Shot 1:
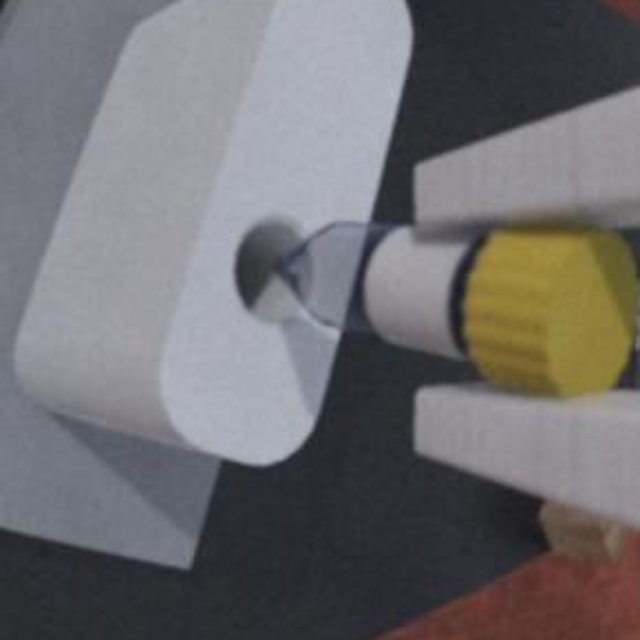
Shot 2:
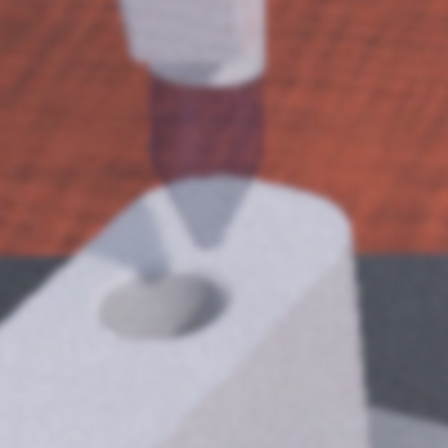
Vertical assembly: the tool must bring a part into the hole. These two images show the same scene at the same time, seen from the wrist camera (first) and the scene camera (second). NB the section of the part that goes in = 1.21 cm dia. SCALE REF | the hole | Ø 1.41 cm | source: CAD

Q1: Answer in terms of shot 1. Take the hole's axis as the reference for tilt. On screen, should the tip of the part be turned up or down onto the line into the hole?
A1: down
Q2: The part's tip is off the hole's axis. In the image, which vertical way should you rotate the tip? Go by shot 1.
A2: Down
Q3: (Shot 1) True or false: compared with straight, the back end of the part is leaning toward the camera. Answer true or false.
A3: true
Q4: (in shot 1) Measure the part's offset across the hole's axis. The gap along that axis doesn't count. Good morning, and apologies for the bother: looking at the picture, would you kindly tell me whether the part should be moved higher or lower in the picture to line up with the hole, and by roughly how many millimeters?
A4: Lower, by 0.9 mm
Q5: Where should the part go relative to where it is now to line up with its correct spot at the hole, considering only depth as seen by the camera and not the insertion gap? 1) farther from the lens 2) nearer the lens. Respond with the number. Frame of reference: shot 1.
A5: 1
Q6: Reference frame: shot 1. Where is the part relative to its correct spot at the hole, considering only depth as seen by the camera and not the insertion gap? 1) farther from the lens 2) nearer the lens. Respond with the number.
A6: 2
